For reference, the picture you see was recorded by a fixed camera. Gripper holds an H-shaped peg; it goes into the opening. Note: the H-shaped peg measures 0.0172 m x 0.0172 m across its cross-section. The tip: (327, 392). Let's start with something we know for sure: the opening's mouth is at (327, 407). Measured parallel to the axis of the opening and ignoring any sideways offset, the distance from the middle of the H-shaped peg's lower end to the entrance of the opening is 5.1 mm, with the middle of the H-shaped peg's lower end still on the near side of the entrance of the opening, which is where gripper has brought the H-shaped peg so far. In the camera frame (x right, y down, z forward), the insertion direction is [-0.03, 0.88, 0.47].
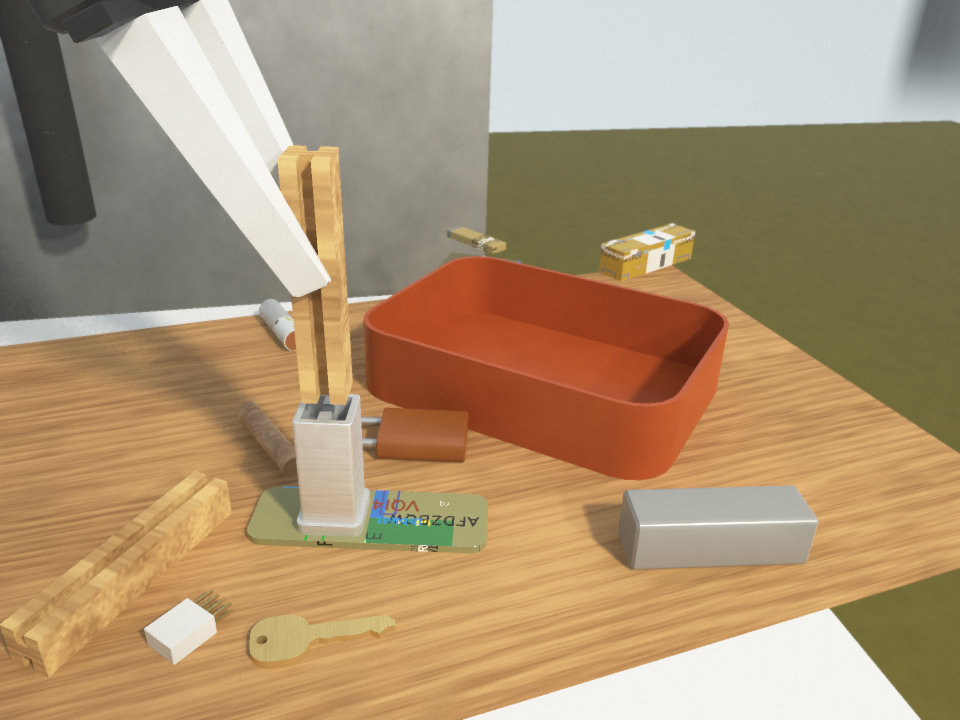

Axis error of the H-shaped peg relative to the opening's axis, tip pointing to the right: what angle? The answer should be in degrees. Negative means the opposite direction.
0
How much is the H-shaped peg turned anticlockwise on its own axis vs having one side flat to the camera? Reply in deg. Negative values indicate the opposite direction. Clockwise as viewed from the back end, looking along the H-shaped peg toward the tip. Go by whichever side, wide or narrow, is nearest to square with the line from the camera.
-13
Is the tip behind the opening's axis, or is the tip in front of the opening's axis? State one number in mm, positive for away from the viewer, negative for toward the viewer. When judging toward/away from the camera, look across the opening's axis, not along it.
3.5
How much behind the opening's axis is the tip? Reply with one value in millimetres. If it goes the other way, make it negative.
3.5
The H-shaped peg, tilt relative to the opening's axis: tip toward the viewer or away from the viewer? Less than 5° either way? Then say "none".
none
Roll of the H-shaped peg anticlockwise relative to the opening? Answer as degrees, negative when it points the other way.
0
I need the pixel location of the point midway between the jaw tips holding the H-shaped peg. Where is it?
(319, 277)
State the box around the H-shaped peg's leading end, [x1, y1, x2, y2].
[302, 380, 352, 404]
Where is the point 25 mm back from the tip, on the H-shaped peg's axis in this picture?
(323, 337)
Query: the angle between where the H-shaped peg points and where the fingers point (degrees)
26
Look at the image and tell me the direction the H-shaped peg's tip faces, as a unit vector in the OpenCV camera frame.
[-0.02, 0.87, 0.50]
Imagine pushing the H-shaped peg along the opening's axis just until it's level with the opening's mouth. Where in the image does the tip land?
(328, 403)
